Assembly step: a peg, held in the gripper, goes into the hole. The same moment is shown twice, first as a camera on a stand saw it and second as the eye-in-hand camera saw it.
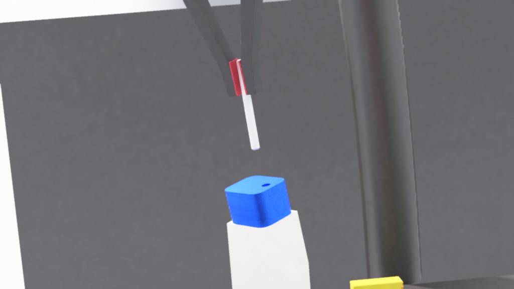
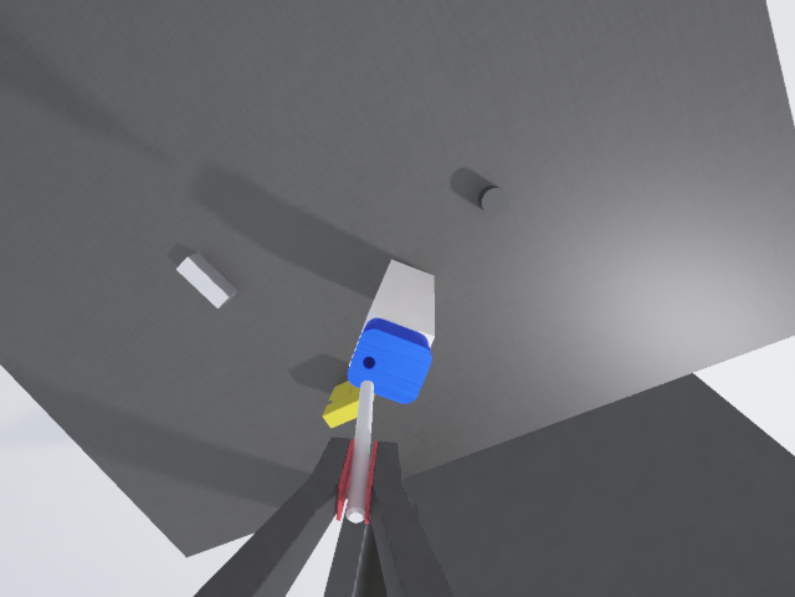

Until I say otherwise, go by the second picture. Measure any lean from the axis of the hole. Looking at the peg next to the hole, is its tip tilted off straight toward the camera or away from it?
Its tip is tilted off toward the camera.
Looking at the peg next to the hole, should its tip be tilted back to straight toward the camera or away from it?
Its tip should be tilted back away from the camera.
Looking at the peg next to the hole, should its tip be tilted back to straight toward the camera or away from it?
Its tip should be tilted back away from the camera.
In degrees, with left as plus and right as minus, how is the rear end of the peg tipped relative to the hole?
-6°
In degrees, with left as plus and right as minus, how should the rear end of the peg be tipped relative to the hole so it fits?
+6°
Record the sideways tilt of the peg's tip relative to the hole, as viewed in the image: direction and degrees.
Left, 6°
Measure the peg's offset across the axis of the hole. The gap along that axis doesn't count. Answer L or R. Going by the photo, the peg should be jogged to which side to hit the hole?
L
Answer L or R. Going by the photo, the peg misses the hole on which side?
R
